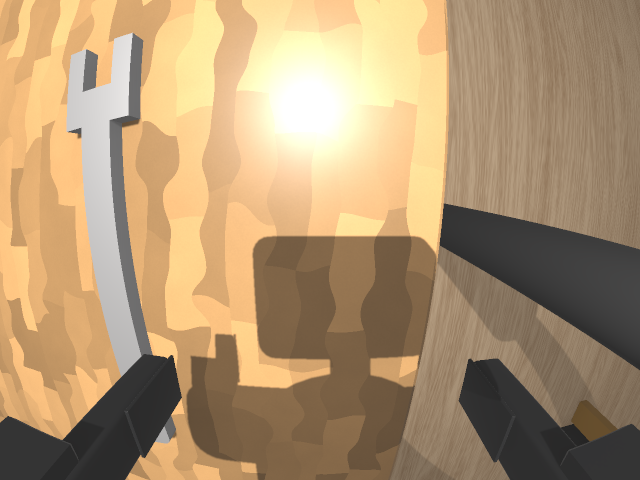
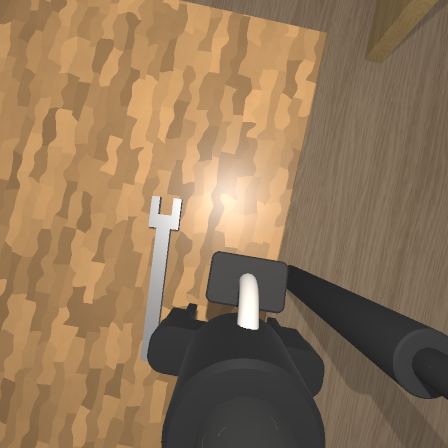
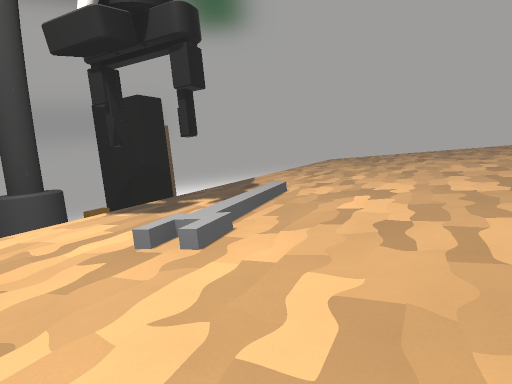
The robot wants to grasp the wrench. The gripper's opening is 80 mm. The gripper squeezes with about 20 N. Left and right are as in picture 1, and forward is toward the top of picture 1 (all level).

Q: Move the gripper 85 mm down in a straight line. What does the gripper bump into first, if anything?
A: The table
